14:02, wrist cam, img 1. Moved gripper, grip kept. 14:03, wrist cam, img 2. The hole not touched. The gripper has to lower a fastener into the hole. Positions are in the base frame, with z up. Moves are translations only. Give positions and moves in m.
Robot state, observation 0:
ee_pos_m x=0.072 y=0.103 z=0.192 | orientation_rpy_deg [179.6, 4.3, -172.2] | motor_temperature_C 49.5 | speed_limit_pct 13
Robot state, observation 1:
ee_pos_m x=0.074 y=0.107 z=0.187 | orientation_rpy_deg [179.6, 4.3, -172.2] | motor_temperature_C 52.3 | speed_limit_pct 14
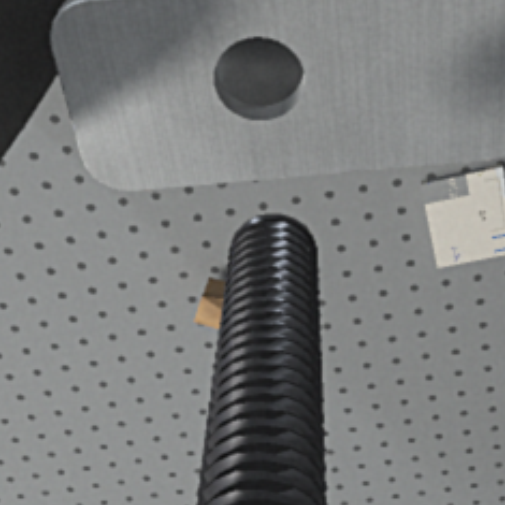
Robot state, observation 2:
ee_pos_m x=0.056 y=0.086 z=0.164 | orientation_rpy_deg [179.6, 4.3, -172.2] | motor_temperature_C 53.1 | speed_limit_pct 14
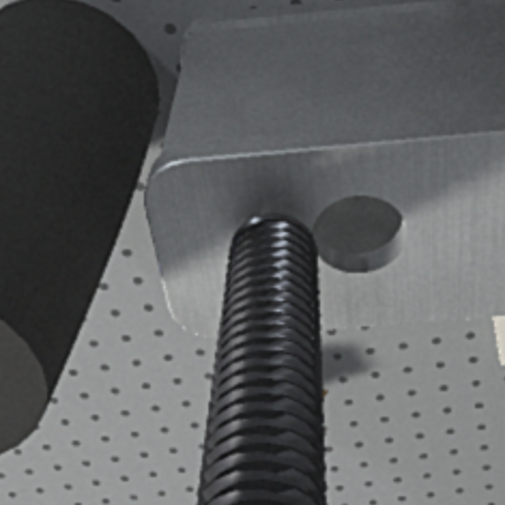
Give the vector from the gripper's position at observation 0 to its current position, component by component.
x=-0.016 y=-0.017 z=-0.028

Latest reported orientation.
[179.6, 4.3, -172.2]
